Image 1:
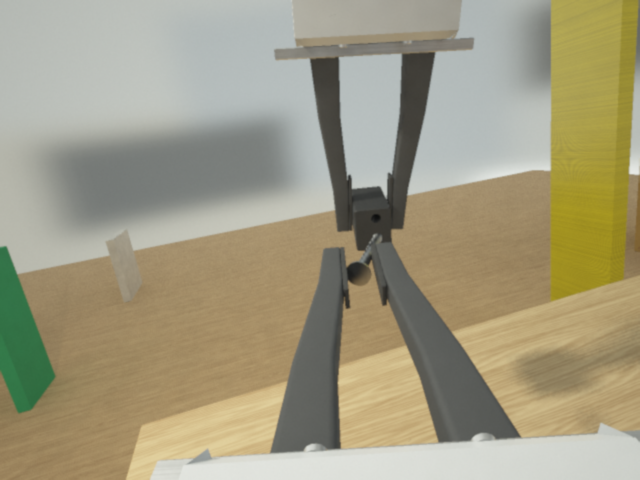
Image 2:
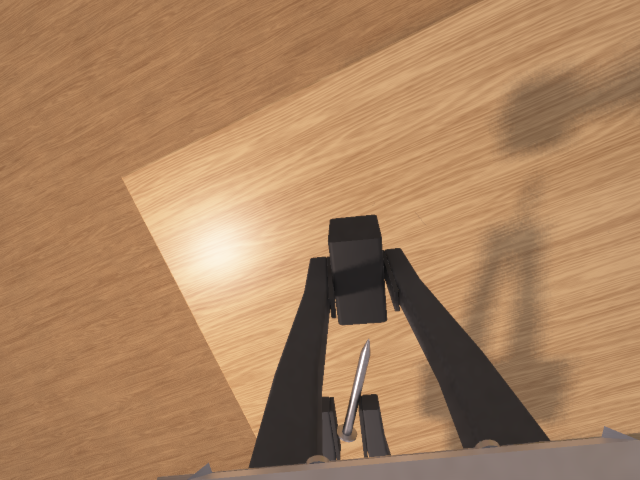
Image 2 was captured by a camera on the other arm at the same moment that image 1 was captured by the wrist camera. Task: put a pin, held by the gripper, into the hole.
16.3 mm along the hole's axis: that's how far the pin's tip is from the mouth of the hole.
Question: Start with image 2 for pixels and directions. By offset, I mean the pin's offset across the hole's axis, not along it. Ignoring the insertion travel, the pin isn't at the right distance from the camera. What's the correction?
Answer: Bring it closer to the camera.

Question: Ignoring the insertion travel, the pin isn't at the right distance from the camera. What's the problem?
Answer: It's too far from the camera.

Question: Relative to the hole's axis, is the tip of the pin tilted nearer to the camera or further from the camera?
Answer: further

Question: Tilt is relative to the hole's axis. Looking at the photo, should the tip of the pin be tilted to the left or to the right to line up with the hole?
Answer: To the left.

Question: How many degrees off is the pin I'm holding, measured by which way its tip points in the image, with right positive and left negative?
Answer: 17°

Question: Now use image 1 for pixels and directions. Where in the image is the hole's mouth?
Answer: (376, 218)

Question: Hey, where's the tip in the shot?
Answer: (379, 233)

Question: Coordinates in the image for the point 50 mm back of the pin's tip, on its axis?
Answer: (362, 265)

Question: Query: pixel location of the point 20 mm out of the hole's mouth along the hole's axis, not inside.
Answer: (380, 231)

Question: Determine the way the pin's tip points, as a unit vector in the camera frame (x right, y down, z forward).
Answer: [0.31, -0.30, 0.90]

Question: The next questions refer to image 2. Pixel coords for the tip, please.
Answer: (368, 338)

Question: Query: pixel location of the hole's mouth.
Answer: (366, 316)

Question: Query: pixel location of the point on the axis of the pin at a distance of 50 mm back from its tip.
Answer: (350, 418)

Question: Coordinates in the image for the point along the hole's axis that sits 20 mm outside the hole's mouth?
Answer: (369, 349)

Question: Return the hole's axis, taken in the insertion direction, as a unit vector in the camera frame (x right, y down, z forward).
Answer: [-0.12, -0.92, -0.38]

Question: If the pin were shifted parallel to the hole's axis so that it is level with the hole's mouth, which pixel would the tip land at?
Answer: (366, 312)

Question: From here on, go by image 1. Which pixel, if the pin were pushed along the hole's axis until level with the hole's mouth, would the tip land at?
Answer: (376, 223)

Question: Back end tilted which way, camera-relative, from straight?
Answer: Toward the camera.

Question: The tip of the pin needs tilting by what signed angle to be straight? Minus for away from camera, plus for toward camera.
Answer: +12°
